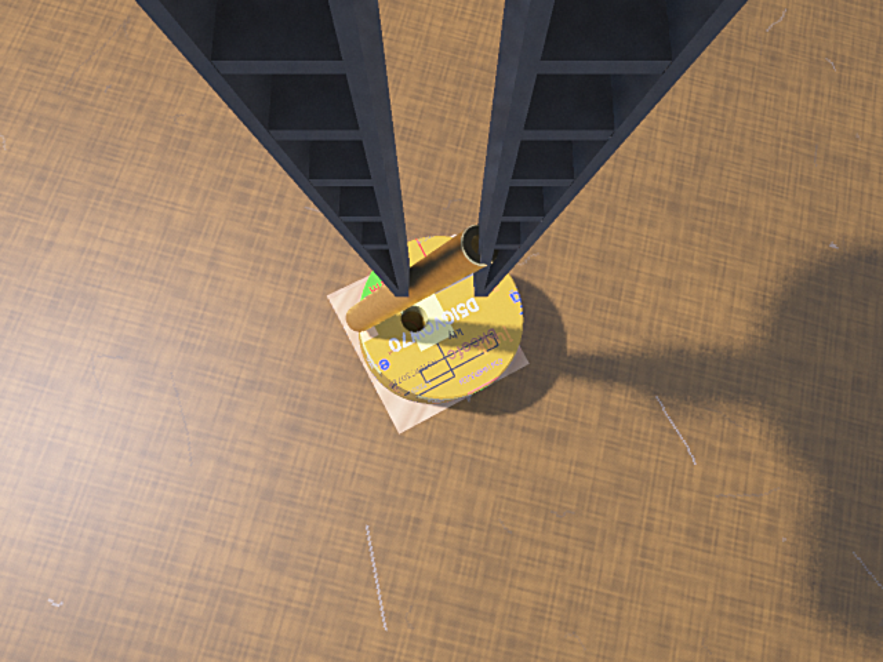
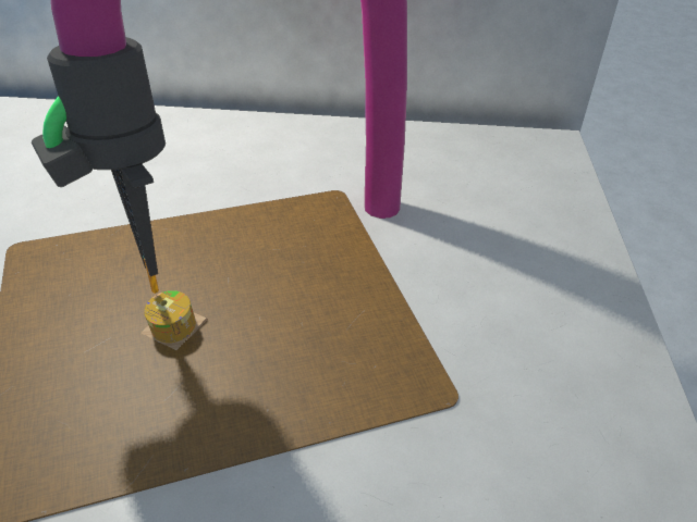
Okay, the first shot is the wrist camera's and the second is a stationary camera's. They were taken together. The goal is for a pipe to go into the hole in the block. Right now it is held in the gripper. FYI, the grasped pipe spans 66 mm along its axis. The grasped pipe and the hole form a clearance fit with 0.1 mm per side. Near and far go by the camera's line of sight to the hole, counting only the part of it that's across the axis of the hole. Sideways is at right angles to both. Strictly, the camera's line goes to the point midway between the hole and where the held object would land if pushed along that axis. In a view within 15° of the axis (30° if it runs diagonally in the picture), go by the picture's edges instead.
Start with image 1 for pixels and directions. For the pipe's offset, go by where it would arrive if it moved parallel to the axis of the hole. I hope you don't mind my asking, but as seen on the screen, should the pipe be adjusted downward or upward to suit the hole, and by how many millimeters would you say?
Upward, 1.5 mm

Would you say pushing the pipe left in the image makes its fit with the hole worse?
Yes

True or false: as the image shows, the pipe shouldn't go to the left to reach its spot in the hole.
True

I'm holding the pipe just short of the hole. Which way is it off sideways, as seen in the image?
Left.

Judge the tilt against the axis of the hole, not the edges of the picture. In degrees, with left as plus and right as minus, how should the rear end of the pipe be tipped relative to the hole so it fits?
+17.2°

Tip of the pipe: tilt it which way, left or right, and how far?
17.2° to the right
